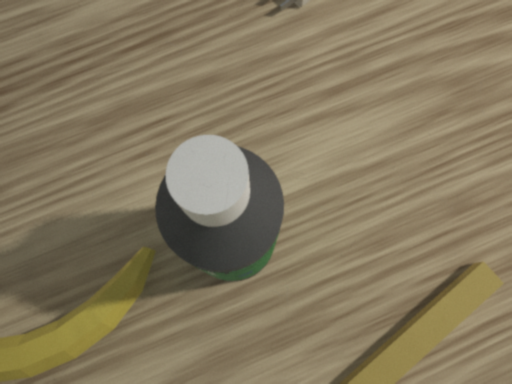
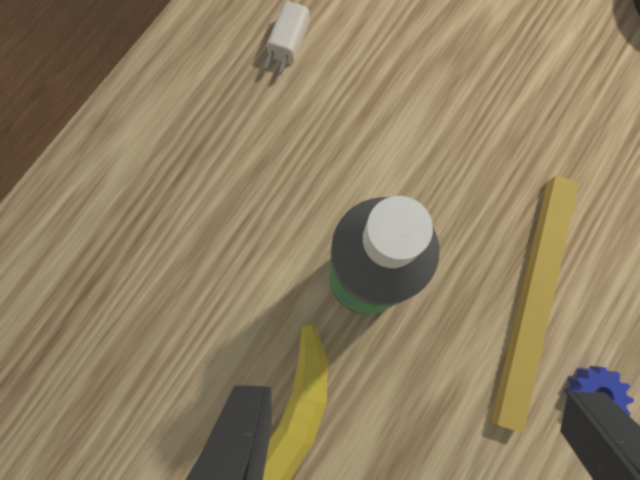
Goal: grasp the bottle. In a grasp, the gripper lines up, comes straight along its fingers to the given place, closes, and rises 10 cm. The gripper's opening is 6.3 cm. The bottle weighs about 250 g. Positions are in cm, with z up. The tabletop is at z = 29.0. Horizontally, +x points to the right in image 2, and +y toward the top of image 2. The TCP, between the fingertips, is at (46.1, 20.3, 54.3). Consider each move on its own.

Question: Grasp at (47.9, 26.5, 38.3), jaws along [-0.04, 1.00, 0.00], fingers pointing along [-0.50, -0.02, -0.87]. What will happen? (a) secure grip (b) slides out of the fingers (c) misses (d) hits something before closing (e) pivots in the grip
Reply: a

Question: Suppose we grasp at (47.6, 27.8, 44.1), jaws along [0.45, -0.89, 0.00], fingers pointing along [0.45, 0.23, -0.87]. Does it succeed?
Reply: Yes

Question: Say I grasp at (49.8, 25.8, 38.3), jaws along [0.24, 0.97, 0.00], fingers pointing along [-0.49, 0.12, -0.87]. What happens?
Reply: It slips out as the fingers close.

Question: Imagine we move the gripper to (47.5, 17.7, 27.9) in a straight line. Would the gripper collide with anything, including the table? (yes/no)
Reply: yes

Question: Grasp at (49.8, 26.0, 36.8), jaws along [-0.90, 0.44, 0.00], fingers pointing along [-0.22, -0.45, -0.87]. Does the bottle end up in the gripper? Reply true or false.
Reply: false

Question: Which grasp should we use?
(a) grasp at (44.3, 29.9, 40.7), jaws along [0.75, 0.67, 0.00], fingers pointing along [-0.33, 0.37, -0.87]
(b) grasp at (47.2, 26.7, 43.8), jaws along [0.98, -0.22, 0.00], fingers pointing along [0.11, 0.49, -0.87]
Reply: (b)

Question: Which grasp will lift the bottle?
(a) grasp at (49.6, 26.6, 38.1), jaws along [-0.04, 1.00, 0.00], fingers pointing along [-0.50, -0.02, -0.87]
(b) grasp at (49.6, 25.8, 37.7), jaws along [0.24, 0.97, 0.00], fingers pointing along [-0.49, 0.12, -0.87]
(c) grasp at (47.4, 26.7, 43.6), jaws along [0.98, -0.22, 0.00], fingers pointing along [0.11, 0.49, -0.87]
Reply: (c)

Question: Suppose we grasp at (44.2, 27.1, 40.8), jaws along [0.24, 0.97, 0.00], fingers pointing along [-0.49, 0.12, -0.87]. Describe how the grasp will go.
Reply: It's held firmly, and lifts cleanly.

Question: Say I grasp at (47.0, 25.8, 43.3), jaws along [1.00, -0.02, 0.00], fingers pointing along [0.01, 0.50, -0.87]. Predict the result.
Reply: It's held firmly, and lifts cleanly.

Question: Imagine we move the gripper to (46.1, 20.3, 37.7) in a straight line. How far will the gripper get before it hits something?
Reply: All the way
